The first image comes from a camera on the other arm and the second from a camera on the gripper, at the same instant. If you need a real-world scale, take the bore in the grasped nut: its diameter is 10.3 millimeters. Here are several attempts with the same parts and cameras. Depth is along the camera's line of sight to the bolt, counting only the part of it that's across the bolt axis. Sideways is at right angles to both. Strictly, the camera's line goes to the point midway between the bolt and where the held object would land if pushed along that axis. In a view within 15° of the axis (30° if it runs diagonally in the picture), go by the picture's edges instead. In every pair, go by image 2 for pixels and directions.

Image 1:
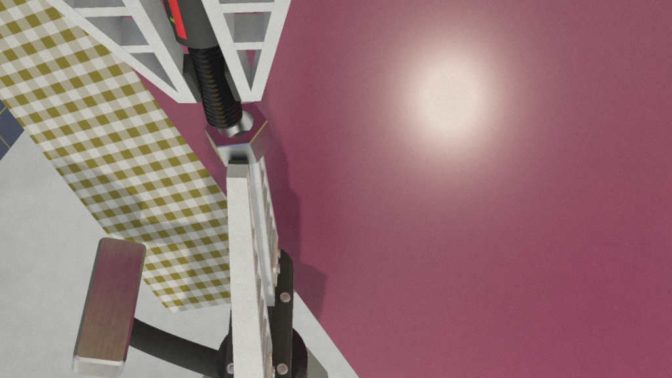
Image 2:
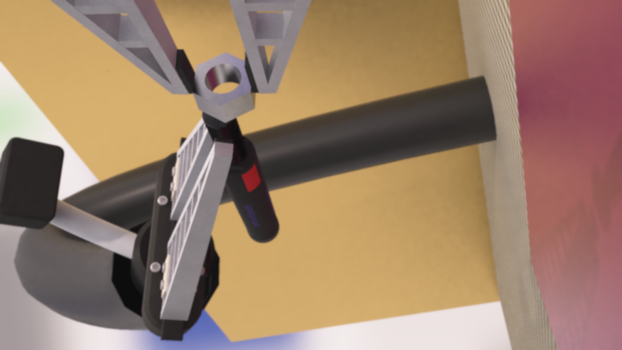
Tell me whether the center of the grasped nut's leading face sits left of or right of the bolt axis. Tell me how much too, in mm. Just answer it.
4.6 mm right
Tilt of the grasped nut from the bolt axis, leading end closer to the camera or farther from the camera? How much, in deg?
7 deg closer
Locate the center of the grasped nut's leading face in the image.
(228, 96)

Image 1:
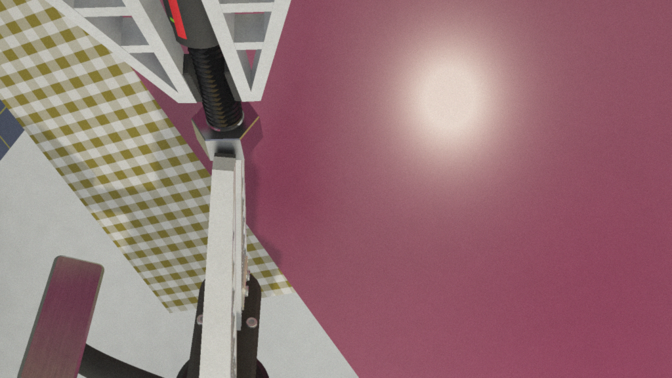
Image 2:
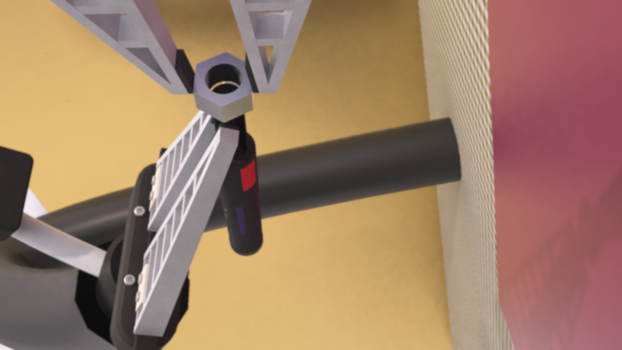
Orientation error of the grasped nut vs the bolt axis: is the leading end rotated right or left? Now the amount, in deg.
0 deg
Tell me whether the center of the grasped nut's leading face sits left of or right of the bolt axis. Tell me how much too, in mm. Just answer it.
0.0 mm
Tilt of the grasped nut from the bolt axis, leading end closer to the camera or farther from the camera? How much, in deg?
0 deg
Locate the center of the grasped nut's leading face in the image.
(226, 96)

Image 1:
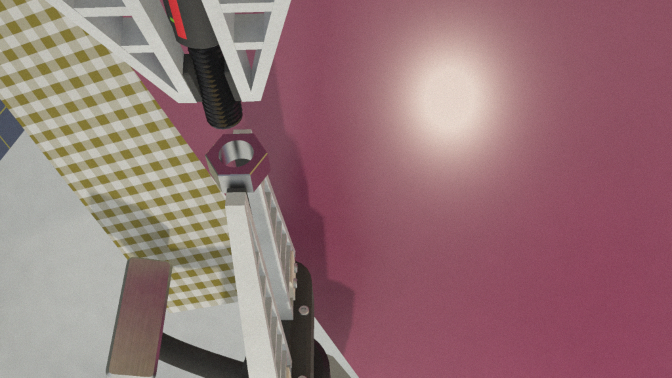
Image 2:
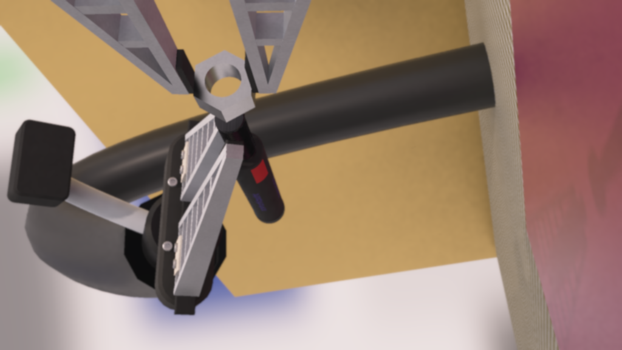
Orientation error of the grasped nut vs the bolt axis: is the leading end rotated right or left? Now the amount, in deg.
0 deg
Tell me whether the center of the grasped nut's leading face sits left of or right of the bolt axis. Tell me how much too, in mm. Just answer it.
2.8 mm right
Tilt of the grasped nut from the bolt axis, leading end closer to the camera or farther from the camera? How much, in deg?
0 deg
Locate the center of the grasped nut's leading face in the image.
(228, 93)

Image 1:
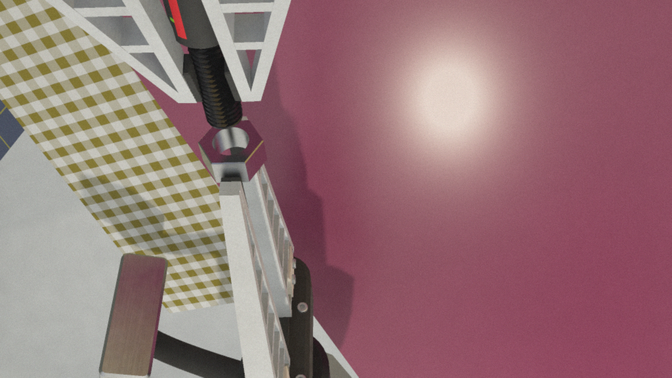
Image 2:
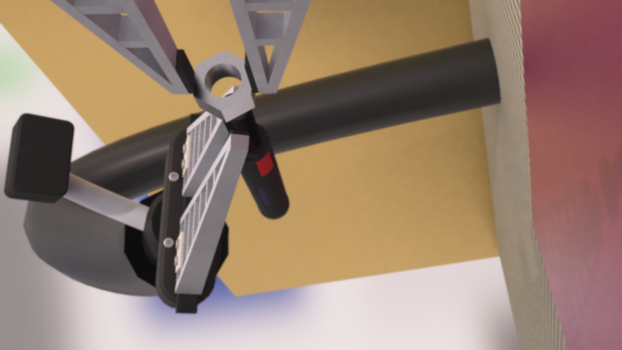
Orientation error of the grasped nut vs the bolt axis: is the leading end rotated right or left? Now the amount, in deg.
0 deg
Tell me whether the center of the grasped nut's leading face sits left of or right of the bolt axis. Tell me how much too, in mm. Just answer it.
0.0 mm
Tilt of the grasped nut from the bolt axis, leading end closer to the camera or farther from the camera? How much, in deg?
0 deg
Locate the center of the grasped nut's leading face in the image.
(228, 93)
